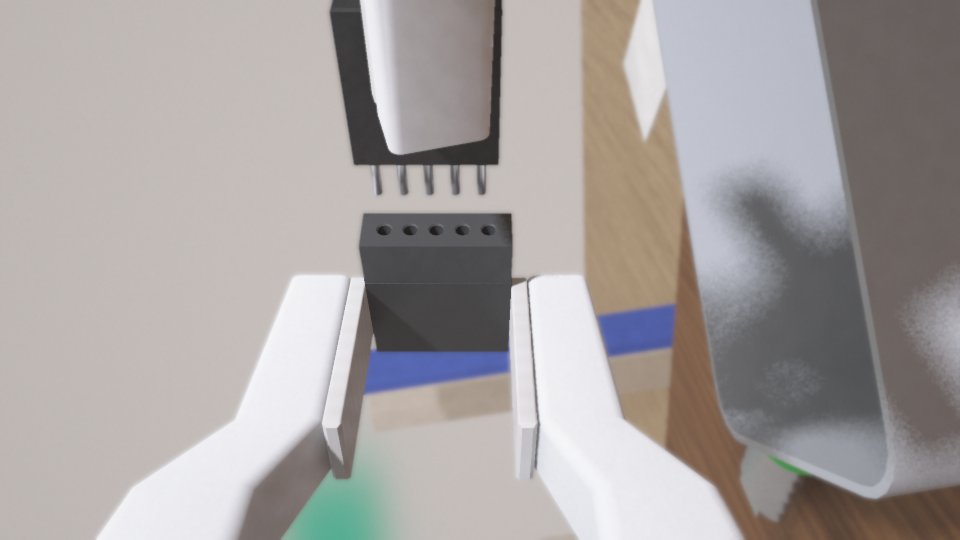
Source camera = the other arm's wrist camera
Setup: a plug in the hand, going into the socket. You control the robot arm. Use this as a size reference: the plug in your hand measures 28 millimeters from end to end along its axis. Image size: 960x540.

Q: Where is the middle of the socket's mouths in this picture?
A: (436, 229)
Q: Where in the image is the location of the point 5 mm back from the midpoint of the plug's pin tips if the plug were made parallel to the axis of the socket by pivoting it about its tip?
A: (427, 164)
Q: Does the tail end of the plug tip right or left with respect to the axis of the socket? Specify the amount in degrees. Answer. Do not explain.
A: 0°
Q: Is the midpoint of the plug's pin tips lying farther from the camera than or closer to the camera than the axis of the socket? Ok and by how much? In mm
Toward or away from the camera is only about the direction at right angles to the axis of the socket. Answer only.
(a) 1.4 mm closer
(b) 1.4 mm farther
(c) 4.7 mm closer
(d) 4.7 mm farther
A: d
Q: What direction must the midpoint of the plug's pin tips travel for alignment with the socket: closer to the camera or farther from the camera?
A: Closer
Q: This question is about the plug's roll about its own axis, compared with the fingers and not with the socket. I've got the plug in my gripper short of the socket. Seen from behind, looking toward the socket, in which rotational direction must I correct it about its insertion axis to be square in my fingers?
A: Counter-clockwise
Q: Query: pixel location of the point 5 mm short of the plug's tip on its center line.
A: (427, 163)
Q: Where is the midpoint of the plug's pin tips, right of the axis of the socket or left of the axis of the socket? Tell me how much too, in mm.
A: Left, 0.6 mm
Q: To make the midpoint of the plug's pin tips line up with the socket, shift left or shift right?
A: Right
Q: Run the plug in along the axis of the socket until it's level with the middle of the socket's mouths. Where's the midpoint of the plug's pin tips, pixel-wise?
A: (430, 205)
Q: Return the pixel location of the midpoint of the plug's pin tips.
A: (429, 192)
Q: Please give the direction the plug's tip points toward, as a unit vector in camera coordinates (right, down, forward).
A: [0.00, 0.67, 0.74]
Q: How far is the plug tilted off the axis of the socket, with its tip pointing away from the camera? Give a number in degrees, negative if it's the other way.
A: -1
